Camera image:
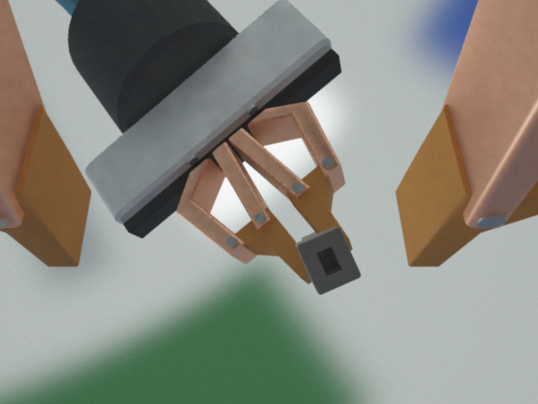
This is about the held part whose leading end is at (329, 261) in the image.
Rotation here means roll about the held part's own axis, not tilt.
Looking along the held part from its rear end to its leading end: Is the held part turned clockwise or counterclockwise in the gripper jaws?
counterclockwise
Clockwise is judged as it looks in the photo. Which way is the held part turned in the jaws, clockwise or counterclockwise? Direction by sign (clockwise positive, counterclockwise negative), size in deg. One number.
15
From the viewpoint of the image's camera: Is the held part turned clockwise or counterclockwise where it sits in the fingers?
clockwise
